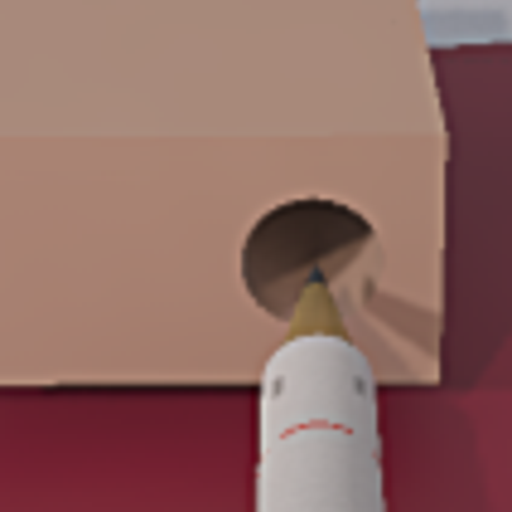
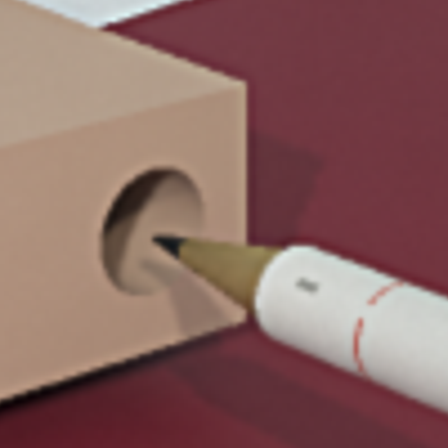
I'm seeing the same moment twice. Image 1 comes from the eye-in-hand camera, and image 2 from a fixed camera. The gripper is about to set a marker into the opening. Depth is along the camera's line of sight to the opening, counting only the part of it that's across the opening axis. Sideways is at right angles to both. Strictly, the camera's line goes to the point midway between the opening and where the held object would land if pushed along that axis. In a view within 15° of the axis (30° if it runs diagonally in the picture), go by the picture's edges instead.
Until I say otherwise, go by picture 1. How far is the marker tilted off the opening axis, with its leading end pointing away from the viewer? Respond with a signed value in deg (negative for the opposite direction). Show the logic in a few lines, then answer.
If it were straight, the marker would be seen about 29° from end-on
It's seen about 26° from end-on
Its back end leans 29 - 26 = 3° toward the viewer, so its leading end points away from the viewer
Final answer: +3
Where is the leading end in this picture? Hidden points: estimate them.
(316, 271)
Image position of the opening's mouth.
(312, 263)
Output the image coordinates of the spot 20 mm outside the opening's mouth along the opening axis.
(317, 358)
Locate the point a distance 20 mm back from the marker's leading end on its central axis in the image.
(317, 358)
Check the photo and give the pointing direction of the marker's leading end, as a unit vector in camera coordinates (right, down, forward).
[0.02, -0.28, 0.96]
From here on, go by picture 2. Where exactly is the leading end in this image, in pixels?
(156, 238)
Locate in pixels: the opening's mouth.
(152, 231)
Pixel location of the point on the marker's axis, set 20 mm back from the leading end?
(263, 281)
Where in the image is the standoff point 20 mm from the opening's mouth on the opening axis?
(262, 281)
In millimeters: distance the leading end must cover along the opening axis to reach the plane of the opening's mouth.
0.2 mm
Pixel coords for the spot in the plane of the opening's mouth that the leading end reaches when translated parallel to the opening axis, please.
(155, 238)
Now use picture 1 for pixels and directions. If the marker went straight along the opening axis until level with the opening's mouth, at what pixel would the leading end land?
(316, 270)
